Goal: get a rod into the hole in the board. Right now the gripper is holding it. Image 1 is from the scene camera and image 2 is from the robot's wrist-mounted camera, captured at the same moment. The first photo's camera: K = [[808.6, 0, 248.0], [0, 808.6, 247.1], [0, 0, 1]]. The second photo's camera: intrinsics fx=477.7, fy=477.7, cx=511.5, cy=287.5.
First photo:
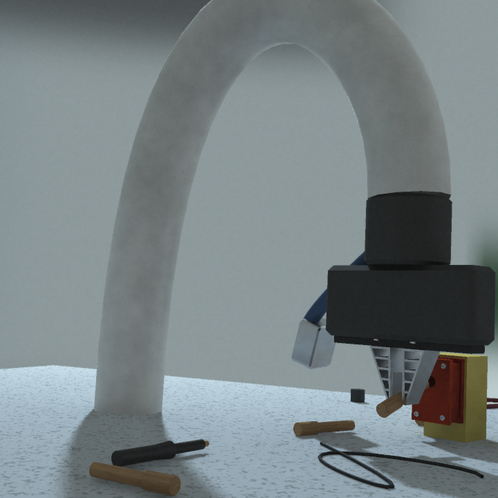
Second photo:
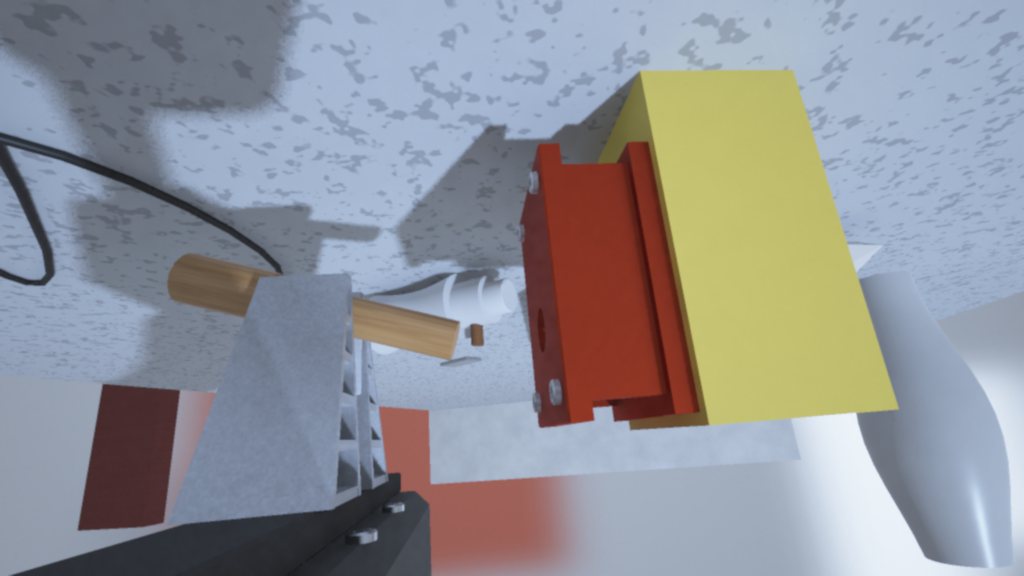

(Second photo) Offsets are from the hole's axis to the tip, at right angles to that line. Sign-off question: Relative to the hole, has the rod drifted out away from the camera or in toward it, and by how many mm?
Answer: Out away from the camera, 5.9 mm
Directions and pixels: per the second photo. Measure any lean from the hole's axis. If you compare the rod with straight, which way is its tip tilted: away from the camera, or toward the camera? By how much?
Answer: Toward the camera, 4.9 degrees
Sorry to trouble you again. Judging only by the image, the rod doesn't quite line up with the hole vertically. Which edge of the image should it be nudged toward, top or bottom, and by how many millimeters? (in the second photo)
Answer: Top, 1.1 mm
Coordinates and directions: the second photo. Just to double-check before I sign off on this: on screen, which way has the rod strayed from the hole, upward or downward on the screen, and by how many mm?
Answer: Downward, 1.1 mm
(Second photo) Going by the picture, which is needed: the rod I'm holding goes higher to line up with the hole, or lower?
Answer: higher
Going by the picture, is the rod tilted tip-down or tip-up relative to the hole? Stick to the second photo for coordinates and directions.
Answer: tip-down
